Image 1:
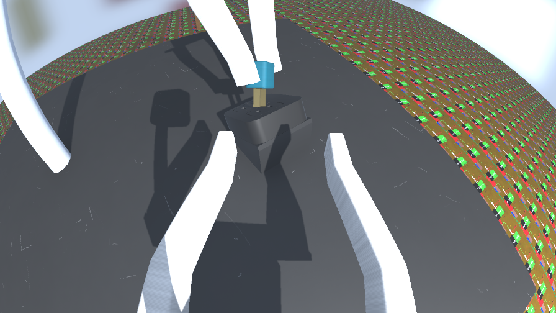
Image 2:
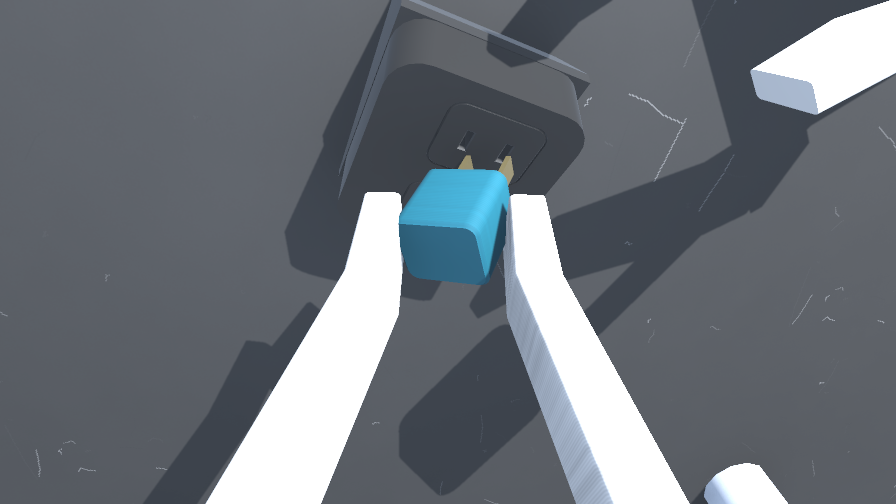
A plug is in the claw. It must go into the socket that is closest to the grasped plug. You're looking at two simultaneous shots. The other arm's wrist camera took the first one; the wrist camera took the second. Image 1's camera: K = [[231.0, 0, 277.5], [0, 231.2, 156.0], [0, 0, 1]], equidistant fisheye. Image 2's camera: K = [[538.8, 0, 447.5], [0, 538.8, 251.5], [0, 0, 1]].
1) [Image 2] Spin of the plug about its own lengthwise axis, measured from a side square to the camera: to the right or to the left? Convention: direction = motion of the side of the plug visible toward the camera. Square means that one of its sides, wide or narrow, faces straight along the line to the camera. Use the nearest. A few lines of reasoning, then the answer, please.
Across its leading end, its midline runs from (468, 163) to (512, 164)
Square to the camera, that would run from (469, 152) to (510, 175)
So it's rolled about 34° to the left
=> left
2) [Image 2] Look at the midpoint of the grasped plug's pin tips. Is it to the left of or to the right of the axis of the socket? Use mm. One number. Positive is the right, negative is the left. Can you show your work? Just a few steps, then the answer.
Leading end at (490, 164), socket at (485, 147)
Gap along the axis ≈ 2.7 mm
Pushed straight in, it lands at (489, 158)
Its miss has a component of 3.8 px to the right
Scale that way ≈ 3.33 px/mm
Offset = 3.8 / 3.33 = 1.1 mm
=> 1.1
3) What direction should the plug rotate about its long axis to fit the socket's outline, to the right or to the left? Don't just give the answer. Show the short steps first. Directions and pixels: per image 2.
Across its leading end, its midline runs from (468, 163) to (512, 164)
Matched to the socket, that would run from (470, 151) to (510, 176)
So it's rolled about 38° to the left
=> right
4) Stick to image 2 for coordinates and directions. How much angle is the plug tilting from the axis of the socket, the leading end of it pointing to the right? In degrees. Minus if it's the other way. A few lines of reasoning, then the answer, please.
Leading end at (490, 164)
30 mm back along its center line: (455, 226)
If it were straight, that would be at (493, 242)
The difference has a component of 36.4 px to the left
At about 3.76 px/mm, that's 36.4 / 3.76 = 9.7 mm
Its back end leans asin(9.7 / 30) = 19° that way, so its leading end points to the right
=> 19
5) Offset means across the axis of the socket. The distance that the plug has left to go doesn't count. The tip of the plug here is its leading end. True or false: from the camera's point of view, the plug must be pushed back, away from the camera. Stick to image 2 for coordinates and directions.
False
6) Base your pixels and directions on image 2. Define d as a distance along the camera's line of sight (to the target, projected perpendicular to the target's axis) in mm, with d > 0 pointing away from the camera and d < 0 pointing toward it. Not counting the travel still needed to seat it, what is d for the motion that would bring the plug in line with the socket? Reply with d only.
-4.3
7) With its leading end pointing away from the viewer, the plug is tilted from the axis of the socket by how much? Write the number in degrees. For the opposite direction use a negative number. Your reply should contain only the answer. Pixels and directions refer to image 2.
10
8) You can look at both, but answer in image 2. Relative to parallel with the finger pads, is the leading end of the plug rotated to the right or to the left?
right
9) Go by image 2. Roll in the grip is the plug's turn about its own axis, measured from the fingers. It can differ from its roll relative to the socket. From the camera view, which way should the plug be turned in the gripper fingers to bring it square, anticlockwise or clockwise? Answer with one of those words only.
clockwise
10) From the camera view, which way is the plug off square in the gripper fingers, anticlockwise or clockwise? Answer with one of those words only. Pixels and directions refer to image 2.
anticlockwise
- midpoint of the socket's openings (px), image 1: (264, 108)
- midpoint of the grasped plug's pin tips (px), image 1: (259, 106)
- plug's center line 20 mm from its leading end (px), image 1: (260, 85)
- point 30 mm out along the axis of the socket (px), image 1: (255, 78)
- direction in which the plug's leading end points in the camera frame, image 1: [-0.03, 0.96, 0.29]
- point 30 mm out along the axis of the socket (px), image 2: (488, 224)
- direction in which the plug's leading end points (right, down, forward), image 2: [0.35, -0.66, 0.67]
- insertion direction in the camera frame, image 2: [0.02, -0.79, 0.61]
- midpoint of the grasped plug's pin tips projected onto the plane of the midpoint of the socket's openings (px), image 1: (260, 109)
